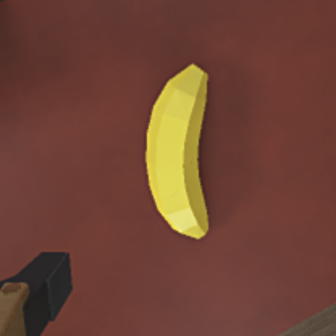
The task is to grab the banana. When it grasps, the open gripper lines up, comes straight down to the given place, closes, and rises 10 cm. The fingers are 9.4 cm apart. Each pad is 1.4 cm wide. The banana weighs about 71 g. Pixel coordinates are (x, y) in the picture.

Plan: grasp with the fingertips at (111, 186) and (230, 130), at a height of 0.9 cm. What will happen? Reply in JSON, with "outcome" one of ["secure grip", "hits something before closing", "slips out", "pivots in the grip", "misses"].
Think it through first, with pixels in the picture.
Way in: clear.
The fingers overlap it by 2.1 cm from their tips.
Width at the pads: 4.0 cm
Once gripped, the pads press on it about 5° from head-on.
Weight: about 71 g
Center of mass: (178, 159), 0.4 cm horizontally from the middle of where it's gripped
The pads can hold that.
Answer: {"outcome": "secure grip"}
